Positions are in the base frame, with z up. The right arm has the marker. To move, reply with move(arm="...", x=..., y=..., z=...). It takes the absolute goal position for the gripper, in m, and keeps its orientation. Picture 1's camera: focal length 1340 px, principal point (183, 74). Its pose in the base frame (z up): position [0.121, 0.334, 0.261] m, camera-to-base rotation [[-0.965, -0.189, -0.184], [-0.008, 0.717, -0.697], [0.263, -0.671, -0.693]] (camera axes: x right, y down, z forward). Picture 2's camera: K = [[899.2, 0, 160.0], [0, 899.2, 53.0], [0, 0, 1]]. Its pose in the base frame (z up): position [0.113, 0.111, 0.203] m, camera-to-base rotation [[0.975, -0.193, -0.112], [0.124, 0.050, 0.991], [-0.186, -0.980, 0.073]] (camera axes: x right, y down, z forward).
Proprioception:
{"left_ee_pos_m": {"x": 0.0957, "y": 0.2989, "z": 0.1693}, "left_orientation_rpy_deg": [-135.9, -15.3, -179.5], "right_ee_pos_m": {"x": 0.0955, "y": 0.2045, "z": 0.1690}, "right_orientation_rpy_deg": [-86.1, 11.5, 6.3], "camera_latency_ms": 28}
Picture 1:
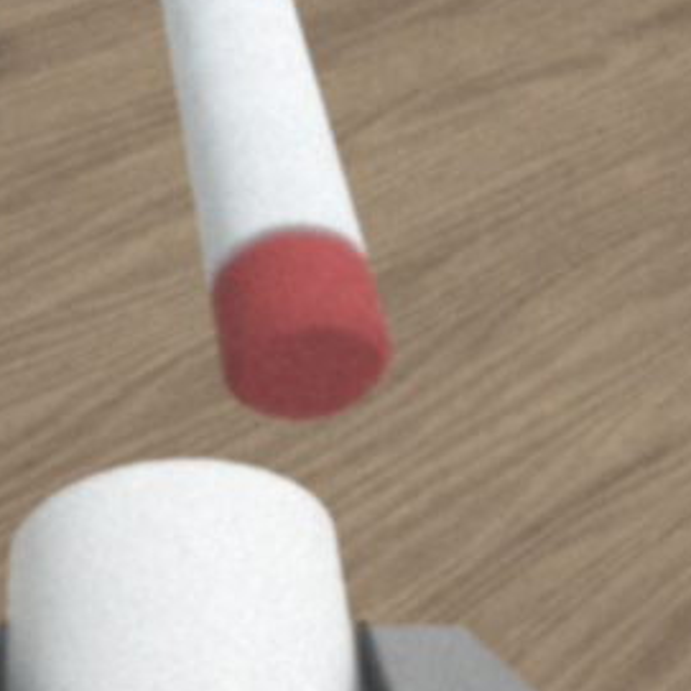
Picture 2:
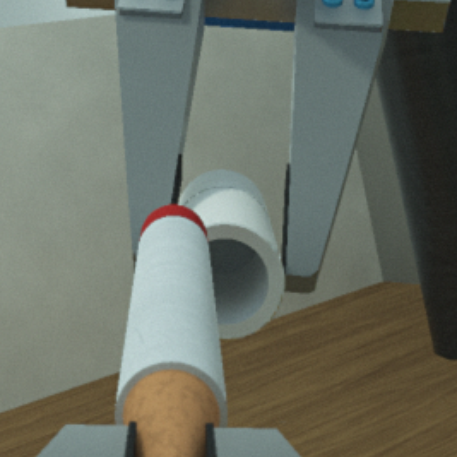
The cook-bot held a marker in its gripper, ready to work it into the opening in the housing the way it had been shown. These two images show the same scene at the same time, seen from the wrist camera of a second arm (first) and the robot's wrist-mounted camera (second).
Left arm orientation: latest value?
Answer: [-135.9, -15.3, -179.5]
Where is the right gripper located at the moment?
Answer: {"x": 0.0955, "y": 0.2045, "z": 0.1690}
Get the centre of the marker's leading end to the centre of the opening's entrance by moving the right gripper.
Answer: move(arm="right", x=0.1026, y=0.2134, z=0.1573)
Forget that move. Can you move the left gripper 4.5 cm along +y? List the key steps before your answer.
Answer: Now at {"x": 0.0957, "y": 0.2989, "z": 0.1693}
Move by {"x": 0.0000, "y": 0.0450, "z": 0.0000}
x: 0.0957 + 0.0000 = 0.0957
y: 0.2989 + 0.0450 = 0.3439
z: 0.1693 + 0.0000 = 0.1693
Final answer: move(arm="left", x=0.0957, y=0.3439, z=0.1693)
